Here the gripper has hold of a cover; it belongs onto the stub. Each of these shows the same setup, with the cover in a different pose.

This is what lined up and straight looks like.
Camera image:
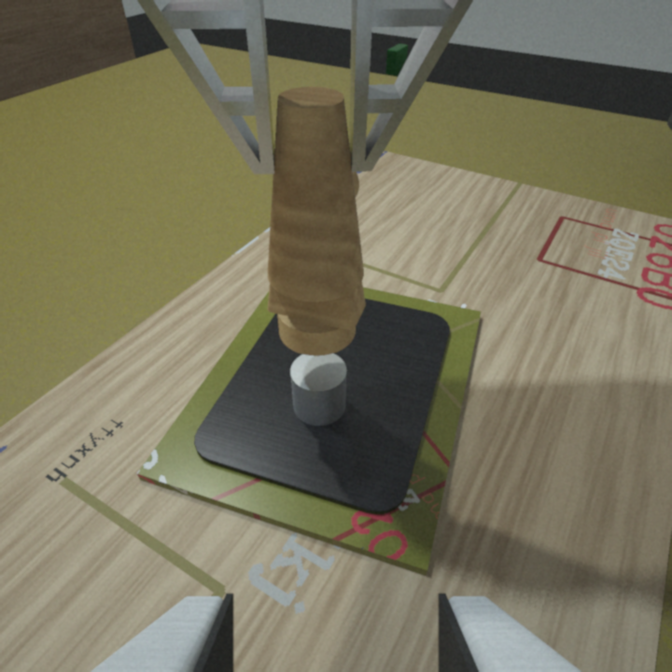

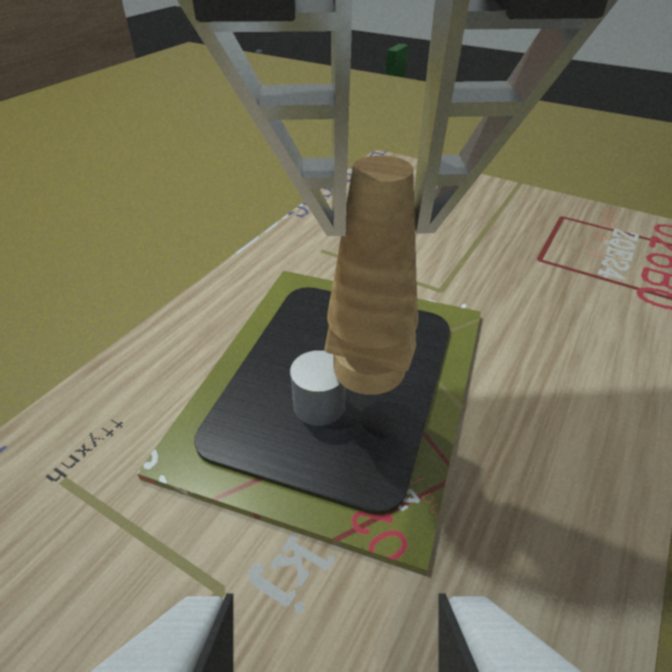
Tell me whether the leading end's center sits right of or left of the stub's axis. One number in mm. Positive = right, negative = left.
+16.3

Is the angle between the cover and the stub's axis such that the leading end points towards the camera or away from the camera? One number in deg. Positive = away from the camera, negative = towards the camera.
0

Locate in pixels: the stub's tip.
(318, 370)

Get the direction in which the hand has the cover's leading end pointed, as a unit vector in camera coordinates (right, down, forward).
[0.00, 0.74, 0.68]

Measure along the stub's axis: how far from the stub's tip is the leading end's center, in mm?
2.4 mm

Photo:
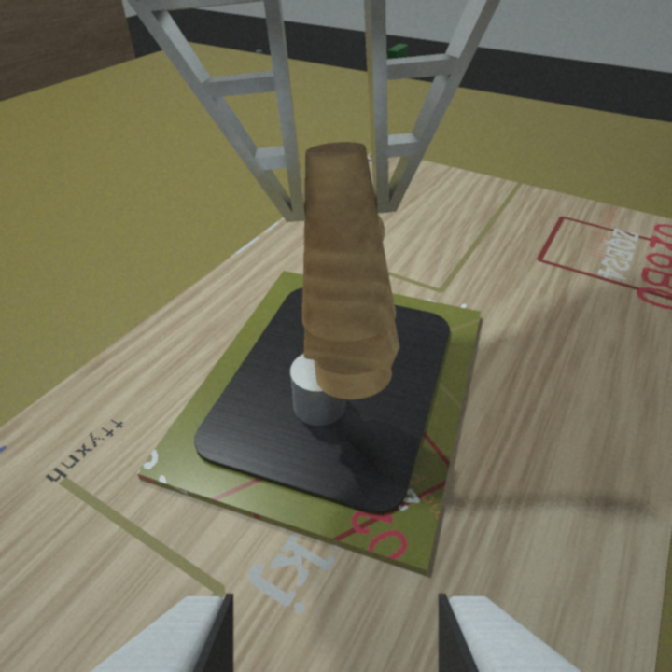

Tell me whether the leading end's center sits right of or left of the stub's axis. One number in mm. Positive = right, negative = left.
+11.1

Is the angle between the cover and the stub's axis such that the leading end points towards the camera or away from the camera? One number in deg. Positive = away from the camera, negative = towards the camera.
-10

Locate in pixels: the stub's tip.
(318, 370)

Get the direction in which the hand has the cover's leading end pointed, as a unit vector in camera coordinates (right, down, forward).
[0.08, 0.84, 0.54]

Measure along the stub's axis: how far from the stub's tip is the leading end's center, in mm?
6.3 mm

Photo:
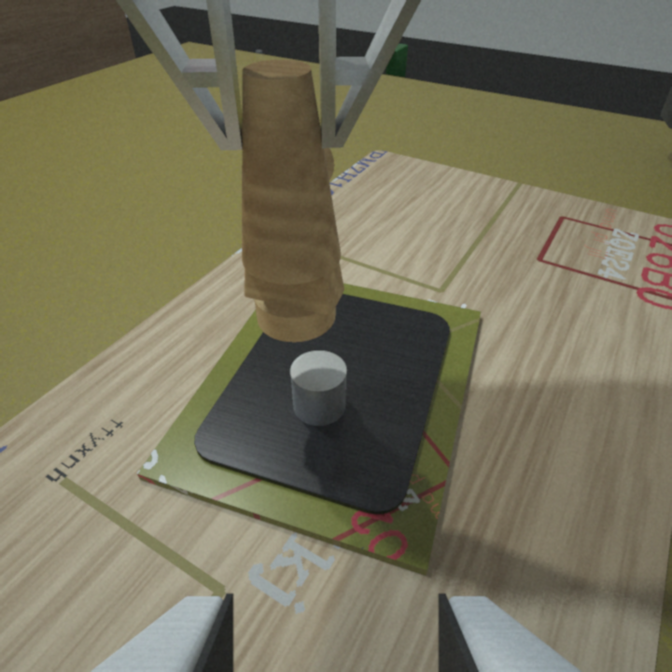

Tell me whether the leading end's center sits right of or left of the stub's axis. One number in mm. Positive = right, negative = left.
-6.0

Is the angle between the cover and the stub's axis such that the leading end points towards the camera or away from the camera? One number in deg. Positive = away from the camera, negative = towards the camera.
0

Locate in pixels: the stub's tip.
(318, 370)

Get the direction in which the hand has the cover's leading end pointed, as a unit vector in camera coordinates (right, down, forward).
[0.01, 0.74, 0.67]

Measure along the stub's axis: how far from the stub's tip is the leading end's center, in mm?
23.0 mm

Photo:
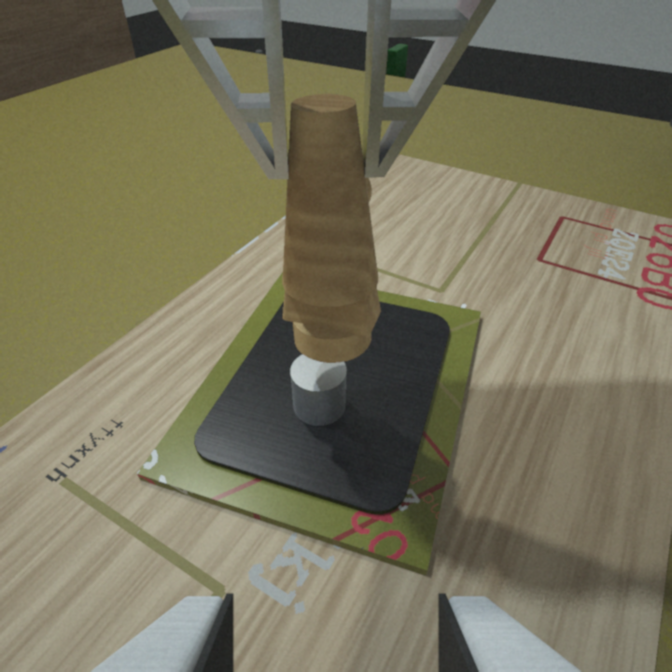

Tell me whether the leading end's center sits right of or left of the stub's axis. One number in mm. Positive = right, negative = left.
+4.6

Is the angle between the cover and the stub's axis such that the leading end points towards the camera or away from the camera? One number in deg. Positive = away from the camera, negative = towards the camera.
-3

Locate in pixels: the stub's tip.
(318, 370)

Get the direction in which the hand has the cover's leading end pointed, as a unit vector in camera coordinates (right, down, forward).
[0.03, 0.77, 0.64]

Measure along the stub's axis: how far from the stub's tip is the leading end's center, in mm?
16.0 mm

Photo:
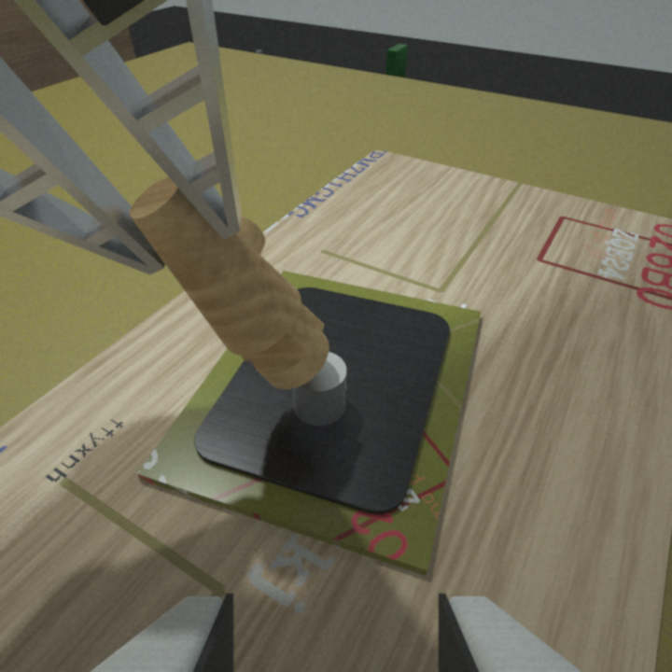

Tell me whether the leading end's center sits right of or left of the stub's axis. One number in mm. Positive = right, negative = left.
-6.6

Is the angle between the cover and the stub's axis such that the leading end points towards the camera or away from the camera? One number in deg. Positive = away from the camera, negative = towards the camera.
+5

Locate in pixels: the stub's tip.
(318, 370)

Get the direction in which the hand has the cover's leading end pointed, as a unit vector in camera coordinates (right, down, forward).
[0.44, 0.59, 0.68]

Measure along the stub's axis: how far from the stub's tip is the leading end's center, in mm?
5.2 mm

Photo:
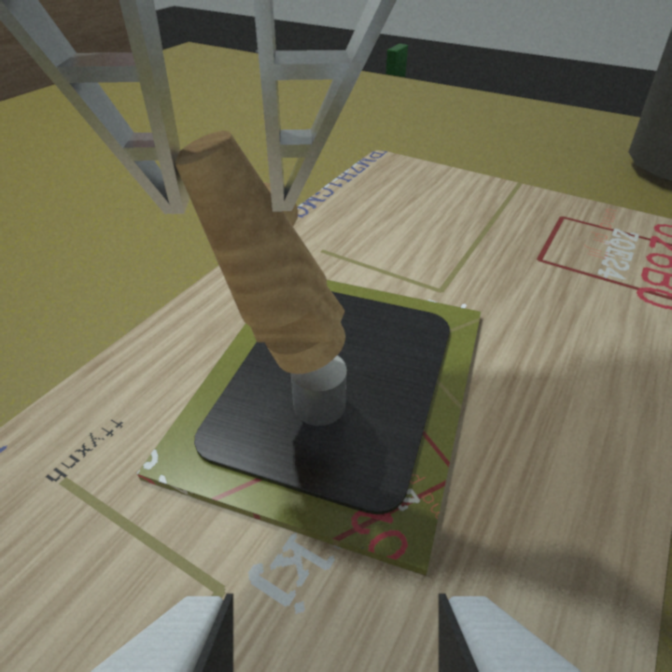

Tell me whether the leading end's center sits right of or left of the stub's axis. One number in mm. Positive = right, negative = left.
-2.3

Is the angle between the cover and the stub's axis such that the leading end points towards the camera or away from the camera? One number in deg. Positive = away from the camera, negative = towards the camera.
0

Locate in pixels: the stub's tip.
(318, 370)

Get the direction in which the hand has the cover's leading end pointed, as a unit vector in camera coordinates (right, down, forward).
[0.33, 0.68, 0.66]

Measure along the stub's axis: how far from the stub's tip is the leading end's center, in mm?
11.2 mm

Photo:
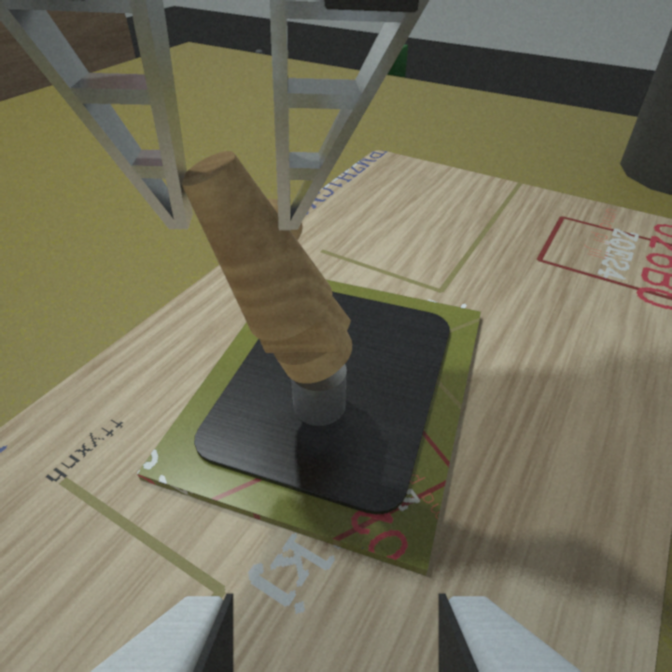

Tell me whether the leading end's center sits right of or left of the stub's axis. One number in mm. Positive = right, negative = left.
+0.1

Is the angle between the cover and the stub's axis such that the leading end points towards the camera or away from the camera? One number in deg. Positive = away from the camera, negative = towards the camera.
0

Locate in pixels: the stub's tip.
(318, 370)

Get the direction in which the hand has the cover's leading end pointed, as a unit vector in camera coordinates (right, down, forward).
[0.36, 0.67, 0.64]

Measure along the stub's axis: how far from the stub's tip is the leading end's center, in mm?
6.9 mm
